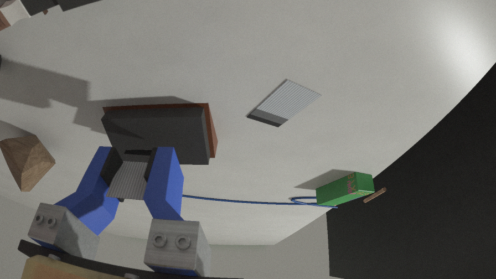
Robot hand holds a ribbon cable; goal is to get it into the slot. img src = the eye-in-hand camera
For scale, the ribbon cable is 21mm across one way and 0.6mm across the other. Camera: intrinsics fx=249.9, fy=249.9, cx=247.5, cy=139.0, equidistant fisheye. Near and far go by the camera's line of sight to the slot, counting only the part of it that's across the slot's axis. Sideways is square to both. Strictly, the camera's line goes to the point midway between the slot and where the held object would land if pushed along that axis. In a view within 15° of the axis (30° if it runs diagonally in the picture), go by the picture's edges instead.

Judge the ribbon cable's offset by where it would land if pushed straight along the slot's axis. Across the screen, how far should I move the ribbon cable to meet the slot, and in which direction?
2.0 mm to the right

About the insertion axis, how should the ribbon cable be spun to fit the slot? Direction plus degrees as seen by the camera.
CCW 9°

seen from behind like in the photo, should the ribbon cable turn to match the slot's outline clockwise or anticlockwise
anticlockwise

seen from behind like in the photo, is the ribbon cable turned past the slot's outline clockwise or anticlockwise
clockwise

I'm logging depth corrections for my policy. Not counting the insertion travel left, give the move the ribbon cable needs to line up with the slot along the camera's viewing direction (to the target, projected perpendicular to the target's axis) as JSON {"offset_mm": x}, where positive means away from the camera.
{"offset_mm": 4.6}

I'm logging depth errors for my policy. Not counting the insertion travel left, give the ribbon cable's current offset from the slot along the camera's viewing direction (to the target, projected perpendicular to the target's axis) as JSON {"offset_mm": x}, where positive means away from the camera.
{"offset_mm": -4.6}

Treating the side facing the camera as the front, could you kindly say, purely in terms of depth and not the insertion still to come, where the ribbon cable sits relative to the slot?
In front of it

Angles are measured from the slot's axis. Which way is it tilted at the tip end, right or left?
left

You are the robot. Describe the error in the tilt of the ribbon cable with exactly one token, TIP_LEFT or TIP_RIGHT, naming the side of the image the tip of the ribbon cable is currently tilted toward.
TIP_LEFT

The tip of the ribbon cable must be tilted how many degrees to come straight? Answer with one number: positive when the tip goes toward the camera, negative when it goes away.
+12°

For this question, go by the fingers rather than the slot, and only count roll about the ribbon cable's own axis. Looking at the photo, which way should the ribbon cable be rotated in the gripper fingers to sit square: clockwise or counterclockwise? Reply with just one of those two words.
counterclockwise

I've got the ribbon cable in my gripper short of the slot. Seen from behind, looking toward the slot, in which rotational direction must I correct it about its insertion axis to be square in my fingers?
Counter-clockwise

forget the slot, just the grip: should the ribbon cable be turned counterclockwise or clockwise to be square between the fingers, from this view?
counterclockwise
